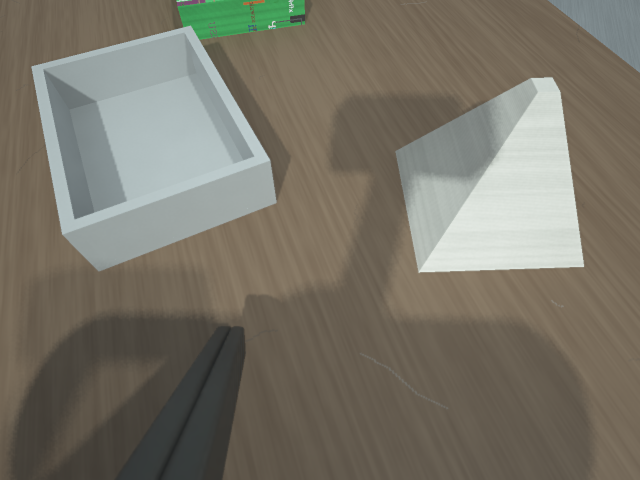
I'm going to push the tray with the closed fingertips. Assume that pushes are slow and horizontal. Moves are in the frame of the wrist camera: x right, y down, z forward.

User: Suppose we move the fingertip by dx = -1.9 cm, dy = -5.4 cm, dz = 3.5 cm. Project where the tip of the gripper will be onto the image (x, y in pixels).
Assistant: (201, 163)

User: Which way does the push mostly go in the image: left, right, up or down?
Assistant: up

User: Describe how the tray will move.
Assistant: It slides, and turns counterclockwise by about 10° (seen from above).

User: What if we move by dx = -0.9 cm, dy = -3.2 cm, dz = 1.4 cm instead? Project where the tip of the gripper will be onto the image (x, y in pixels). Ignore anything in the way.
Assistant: (212, 221)

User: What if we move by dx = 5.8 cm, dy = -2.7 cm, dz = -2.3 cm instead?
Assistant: (475, 237)

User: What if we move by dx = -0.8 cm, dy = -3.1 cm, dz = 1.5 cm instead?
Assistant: (217, 226)

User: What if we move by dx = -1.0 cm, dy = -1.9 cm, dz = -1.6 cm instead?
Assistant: (175, 273)

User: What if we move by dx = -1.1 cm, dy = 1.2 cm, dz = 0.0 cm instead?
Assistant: (191, 382)

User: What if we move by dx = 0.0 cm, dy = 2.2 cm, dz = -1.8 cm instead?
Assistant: (216, 450)
